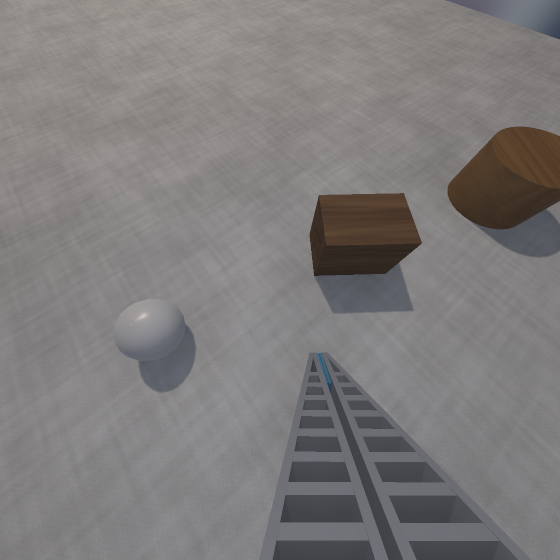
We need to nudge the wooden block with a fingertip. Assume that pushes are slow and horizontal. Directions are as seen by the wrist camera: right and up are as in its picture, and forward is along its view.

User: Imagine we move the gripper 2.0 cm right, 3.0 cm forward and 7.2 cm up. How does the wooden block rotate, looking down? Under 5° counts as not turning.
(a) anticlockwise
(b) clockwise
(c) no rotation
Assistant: b
